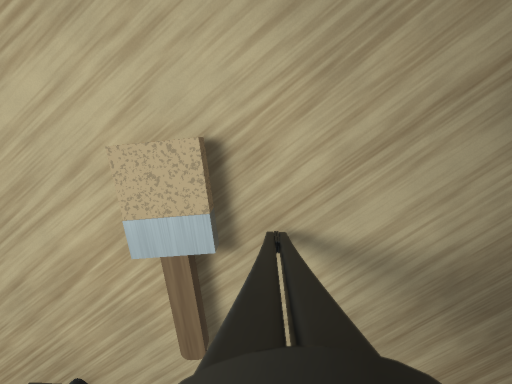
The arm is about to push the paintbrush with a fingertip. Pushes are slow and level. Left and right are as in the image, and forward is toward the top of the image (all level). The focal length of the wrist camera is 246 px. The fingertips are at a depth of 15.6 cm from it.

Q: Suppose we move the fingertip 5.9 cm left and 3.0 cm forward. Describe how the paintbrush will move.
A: It slides, and turns counterclockwise by about 15° (seen from above).
